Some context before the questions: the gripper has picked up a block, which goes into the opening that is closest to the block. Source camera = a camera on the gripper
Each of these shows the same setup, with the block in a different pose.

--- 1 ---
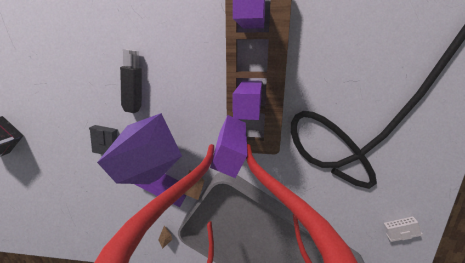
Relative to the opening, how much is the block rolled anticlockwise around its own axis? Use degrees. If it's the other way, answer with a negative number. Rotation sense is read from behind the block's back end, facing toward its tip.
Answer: -24.2
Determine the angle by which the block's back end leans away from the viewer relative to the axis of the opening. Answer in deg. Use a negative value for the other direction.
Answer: -1.7
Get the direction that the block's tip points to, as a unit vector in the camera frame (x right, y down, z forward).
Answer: [0.04, -0.34, 0.94]
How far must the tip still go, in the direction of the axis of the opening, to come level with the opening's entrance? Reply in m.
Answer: Can't tell exactly at this size: about 0.0000 to 0.0200 m. A closer look would settle it.

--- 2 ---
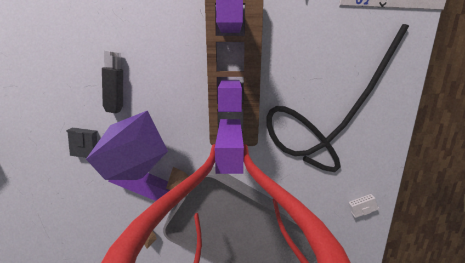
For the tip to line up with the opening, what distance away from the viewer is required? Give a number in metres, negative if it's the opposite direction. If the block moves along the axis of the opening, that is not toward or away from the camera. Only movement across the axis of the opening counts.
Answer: 0.0000
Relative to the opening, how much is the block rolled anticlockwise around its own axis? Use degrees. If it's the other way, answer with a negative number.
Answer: 0.0
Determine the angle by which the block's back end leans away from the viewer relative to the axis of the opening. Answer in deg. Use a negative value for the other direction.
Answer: 0.0
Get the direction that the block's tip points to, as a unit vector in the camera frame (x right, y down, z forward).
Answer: [0.00, -0.32, 0.95]
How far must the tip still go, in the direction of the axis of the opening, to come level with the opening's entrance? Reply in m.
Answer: Can't tell exactly at this size: about 0.0150 to 0.0380 m. A closer look would settle it.

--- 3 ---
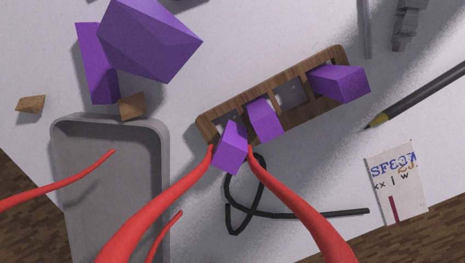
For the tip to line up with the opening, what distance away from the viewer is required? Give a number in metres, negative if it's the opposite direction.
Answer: -0.0035
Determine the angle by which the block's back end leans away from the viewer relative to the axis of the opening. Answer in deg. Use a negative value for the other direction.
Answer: -4.4
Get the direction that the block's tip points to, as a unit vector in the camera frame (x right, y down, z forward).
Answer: [0.05, -0.24, 0.97]
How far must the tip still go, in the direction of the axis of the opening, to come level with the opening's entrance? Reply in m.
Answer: Can't tell exactly at this size: about 0.0000 to 0.0180 m. A closer look would settle it.

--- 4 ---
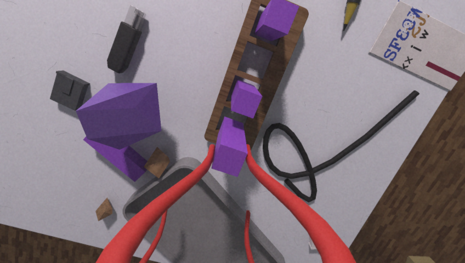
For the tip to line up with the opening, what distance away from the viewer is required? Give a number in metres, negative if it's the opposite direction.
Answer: -0.0004
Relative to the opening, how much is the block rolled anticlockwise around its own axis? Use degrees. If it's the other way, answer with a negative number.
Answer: 0.0
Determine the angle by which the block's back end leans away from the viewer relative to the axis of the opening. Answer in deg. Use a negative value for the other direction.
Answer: -0.1
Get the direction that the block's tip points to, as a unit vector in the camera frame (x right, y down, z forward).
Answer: [0.00, -0.32, 0.95]
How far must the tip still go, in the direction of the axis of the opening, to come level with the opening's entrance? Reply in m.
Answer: Can't tell exactly at this size: about 0.0110 to 0.0330 m. A closer look would settle it.

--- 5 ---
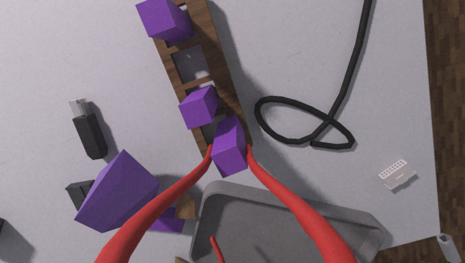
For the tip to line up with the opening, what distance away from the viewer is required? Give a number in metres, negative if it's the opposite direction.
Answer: 0.0059
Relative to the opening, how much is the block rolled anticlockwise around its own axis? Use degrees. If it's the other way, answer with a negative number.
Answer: 6.3
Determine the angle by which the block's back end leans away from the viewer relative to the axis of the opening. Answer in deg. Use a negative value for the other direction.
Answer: 1.5
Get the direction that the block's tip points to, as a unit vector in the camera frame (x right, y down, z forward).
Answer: [0.01, -0.35, 0.94]
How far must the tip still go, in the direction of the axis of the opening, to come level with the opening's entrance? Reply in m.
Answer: Can't tell exactly at this size: about 0.0000 to 0.0160 m. A closer look would settle it.

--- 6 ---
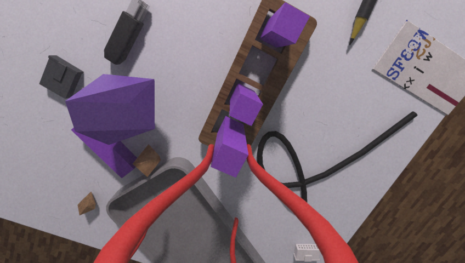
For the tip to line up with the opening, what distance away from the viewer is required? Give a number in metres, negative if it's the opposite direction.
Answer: 0.0018
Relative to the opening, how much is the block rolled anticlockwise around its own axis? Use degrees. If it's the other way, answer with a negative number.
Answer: 0.0
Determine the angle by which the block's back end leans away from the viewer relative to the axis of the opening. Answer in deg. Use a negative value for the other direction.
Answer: -0.1
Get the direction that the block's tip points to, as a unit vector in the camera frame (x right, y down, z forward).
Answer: [0.00, -0.32, 0.95]
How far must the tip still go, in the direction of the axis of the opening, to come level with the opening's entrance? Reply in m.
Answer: Can't tell exactly at this size: about 0.0040 to 0.0260 m. A closer look would settle it.

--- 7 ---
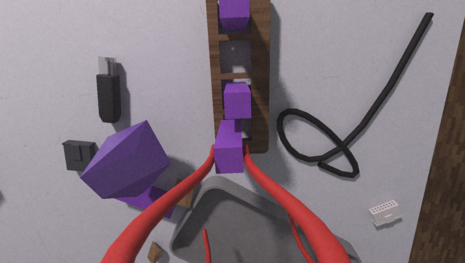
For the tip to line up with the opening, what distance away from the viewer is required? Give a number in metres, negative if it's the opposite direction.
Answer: -0.0002
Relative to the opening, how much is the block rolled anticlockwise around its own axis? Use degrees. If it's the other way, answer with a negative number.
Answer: 1.1
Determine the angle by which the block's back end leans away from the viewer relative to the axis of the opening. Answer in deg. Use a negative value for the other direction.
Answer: -0.4
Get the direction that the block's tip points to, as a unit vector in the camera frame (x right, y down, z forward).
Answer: [0.02, -0.31, 0.95]
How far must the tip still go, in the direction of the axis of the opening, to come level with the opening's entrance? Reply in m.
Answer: Can't tell exactly at this size: about 0.0000 to 0.0170 m. A closer look would settle it.

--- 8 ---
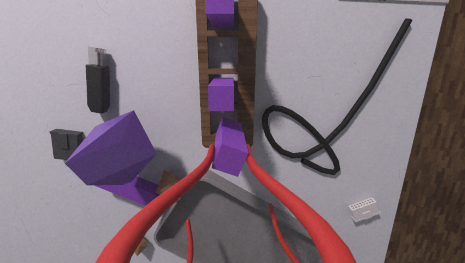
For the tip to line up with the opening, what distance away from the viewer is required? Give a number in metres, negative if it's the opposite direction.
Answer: -0.0030
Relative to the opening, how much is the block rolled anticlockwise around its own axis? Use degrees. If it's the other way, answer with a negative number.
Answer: -21.7
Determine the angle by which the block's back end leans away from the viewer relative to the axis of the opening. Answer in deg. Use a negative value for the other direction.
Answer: -0.4
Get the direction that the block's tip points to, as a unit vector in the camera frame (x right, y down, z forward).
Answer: [-0.03, -0.31, 0.95]
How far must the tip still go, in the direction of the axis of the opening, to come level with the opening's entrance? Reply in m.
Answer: Can't tell exactly at this size: about 0.0040 to 0.0250 m. A closer look would settle it.
